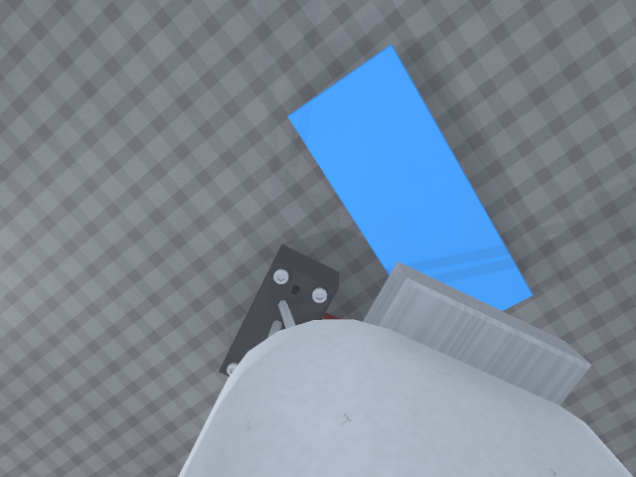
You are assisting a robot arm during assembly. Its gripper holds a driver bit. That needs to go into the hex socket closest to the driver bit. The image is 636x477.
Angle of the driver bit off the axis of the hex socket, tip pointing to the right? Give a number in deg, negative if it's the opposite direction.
-15.8
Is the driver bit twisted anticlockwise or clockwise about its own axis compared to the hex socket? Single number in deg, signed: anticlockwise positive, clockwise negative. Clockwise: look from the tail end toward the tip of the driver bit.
21.9
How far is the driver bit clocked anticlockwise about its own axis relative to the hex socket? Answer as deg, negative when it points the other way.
21.9
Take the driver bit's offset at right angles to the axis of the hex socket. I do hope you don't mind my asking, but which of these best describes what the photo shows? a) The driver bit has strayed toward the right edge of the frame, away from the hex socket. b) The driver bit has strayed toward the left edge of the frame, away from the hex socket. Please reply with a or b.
b
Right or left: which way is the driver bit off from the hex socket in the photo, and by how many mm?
Left, 3.0 mm
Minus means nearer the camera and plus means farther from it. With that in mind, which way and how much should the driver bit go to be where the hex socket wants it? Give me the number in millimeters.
-7.2 mm
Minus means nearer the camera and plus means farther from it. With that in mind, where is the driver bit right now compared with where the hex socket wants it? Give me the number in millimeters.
+7.2 mm
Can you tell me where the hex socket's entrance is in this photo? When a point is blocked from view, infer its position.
(295, 290)
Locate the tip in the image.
(282, 304)
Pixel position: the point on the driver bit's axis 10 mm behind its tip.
(286, 315)
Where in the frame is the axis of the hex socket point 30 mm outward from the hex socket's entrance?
(284, 325)
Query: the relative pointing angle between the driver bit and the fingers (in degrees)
12.3
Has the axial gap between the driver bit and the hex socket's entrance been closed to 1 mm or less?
Yes
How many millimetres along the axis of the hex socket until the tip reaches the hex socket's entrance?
0.6 mm
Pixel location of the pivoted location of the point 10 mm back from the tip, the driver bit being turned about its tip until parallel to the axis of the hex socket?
(278, 315)
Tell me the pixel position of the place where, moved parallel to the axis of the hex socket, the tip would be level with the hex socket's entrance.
(283, 303)
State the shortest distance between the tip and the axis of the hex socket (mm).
7.8
